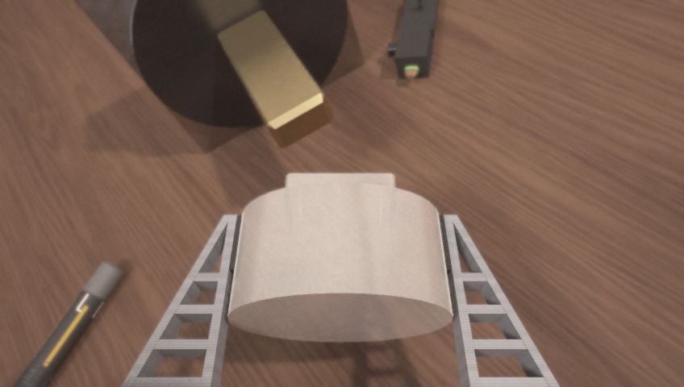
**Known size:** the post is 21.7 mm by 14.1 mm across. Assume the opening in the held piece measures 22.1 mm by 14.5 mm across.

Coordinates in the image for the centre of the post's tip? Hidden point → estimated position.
[303, 125]

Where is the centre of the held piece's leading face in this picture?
[340, 194]

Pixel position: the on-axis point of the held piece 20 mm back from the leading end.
[340, 261]

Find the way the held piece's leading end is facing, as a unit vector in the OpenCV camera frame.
[0.00, -0.83, 0.56]

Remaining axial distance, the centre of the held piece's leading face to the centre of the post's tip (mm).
35.9 mm

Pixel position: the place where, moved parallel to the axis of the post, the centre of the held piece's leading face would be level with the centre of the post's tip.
[292, 117]

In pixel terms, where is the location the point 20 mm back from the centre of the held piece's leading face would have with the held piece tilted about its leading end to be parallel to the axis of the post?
[374, 250]

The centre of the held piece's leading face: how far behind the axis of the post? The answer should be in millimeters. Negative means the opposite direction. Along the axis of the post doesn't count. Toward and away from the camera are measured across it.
-6.0

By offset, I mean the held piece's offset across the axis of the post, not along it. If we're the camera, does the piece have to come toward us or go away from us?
away from us

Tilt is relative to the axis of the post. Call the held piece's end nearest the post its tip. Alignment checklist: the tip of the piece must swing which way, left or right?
left

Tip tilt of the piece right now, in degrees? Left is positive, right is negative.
-26°

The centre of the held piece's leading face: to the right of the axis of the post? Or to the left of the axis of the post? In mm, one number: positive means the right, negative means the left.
-1.7

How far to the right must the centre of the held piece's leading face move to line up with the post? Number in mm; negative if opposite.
1.7

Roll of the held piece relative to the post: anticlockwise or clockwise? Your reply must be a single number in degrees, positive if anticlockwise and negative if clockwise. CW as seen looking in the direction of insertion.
-15

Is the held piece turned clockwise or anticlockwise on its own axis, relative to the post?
Clockwise

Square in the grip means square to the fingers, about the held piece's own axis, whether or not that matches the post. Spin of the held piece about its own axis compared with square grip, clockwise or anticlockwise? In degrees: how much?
0°
